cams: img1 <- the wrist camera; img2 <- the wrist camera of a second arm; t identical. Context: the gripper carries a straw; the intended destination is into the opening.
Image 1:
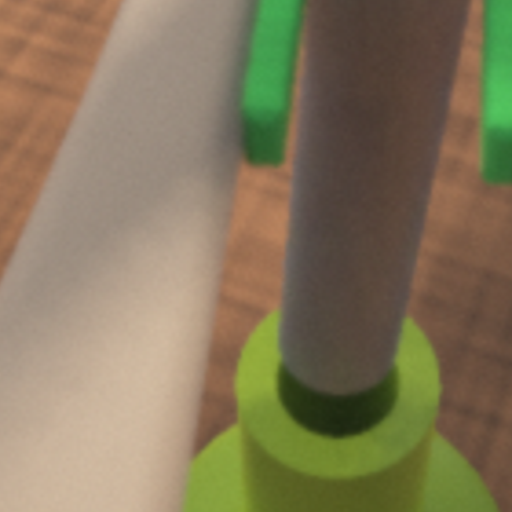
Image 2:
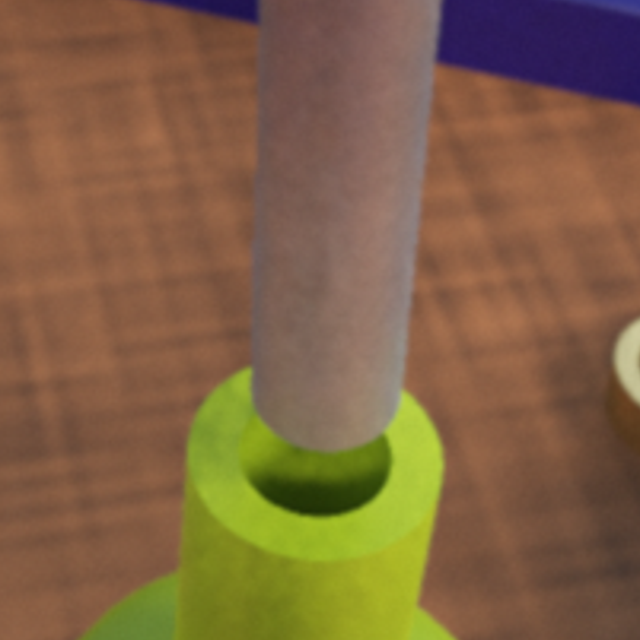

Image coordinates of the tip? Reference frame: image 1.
[338, 338]

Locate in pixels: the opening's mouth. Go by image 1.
[338, 379]

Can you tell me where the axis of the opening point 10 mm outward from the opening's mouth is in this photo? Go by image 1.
[341, 318]

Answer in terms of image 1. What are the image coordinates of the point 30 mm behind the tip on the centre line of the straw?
[372, 111]

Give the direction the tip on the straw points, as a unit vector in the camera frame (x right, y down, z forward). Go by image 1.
[-0.10, 0.71, 0.69]

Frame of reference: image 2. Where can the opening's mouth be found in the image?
[315, 454]

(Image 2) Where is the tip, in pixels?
[325, 389]

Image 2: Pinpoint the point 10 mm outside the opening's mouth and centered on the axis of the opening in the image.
[328, 360]

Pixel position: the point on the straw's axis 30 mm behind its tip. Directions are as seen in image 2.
[345, 67]

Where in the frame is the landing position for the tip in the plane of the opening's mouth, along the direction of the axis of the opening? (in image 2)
[317, 453]

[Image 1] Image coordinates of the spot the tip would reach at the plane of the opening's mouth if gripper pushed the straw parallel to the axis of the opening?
[336, 379]

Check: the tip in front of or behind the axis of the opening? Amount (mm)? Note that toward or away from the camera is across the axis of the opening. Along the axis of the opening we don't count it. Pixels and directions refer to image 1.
0 mm

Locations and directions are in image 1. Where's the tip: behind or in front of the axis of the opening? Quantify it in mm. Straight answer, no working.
0 mm

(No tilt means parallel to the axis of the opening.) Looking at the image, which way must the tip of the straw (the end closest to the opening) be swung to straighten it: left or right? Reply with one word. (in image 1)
right

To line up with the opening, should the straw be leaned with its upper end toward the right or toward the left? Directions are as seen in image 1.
Its upper end should be leaned toward the left.
